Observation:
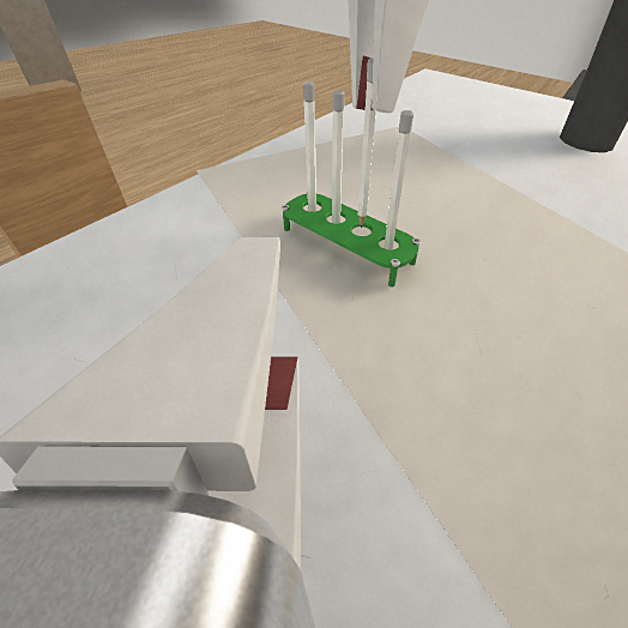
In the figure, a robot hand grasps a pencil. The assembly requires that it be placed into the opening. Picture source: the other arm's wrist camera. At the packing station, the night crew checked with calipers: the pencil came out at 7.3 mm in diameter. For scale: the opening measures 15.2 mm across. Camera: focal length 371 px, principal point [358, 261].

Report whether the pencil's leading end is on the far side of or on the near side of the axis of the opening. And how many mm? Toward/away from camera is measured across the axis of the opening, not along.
1.1 mm to the near side
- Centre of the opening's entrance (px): [361, 229]
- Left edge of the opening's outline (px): [351, 228]
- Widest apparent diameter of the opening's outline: 20 px
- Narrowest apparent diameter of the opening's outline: 12 px
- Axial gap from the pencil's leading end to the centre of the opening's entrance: 2.3 mm
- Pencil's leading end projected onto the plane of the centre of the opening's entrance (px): [361, 230]
